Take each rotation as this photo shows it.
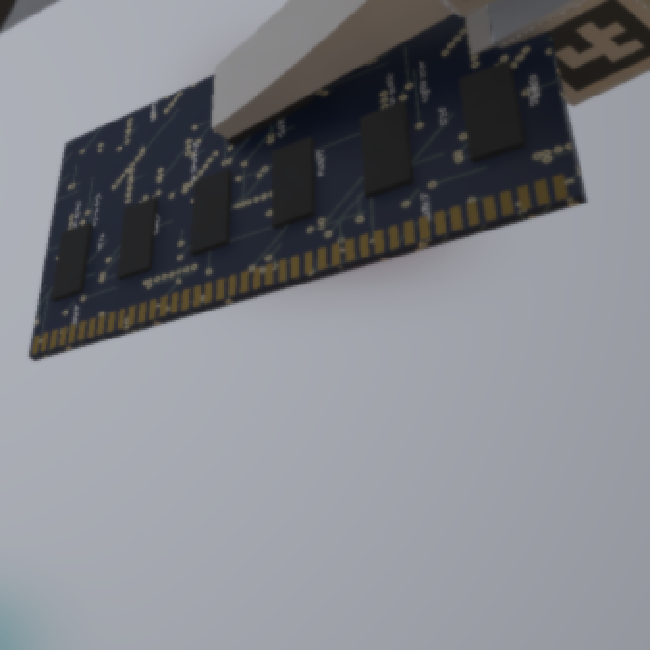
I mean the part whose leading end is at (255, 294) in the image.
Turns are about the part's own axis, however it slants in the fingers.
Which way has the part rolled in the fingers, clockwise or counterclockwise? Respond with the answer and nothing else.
Clockwise

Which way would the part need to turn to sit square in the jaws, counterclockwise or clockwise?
Counterclockwise
